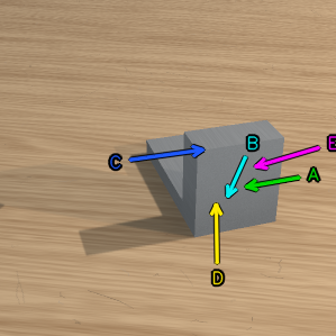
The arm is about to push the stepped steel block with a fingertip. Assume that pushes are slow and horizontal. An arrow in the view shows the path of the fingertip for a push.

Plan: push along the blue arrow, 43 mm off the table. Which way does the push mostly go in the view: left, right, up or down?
right

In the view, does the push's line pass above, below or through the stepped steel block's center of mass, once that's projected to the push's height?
Below it

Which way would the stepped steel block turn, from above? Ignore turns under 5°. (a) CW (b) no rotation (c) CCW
c
